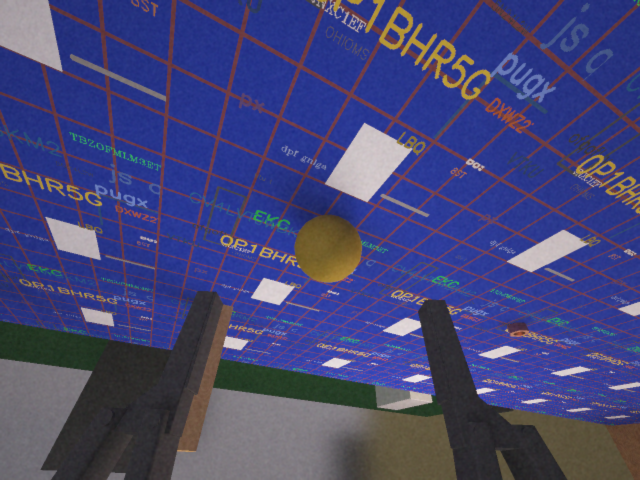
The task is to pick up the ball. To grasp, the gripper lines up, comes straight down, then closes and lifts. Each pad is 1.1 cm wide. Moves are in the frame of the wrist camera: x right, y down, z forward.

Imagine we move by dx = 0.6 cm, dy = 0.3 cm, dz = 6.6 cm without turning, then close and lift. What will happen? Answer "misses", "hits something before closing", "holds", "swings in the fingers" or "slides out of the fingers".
misses

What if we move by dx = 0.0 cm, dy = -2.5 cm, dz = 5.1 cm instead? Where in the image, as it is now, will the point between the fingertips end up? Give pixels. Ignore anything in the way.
(320, 243)

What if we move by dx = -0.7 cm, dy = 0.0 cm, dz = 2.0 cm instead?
(307, 293)

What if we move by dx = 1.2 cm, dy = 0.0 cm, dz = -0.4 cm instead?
(347, 303)

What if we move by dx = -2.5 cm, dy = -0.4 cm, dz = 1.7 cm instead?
(272, 287)

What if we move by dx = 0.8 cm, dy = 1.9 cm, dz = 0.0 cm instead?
(339, 345)

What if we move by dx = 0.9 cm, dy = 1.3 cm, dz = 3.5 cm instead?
(336, 309)

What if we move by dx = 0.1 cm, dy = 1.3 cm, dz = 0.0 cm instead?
(322, 331)
